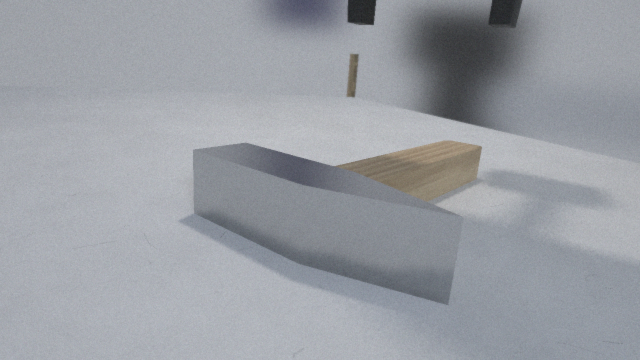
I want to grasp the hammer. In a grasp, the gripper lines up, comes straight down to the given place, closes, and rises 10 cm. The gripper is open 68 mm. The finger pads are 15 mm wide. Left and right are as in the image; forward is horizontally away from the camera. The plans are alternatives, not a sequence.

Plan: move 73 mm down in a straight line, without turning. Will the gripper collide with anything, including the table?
No

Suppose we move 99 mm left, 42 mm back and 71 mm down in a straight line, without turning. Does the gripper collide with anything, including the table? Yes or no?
Yes

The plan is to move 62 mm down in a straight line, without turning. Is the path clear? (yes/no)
yes
